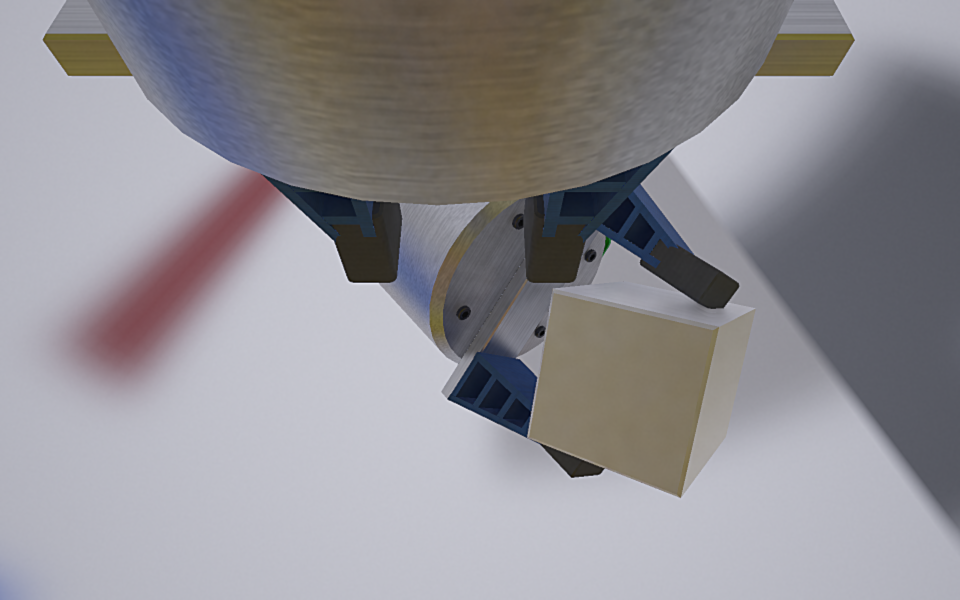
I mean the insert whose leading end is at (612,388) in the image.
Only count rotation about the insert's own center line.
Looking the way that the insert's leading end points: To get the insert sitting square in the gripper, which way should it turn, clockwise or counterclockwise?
Counterclockwise

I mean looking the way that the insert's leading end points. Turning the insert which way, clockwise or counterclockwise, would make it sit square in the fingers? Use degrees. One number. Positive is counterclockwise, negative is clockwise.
+22

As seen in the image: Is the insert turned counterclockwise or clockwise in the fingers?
Counterclockwise
